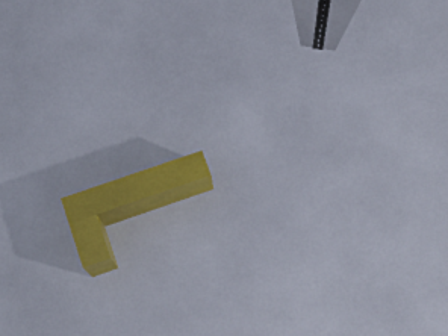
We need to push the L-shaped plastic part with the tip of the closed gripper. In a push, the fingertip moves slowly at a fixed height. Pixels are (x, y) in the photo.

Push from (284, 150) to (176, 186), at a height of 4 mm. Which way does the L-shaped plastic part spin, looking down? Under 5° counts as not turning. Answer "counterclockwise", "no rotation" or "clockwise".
no rotation
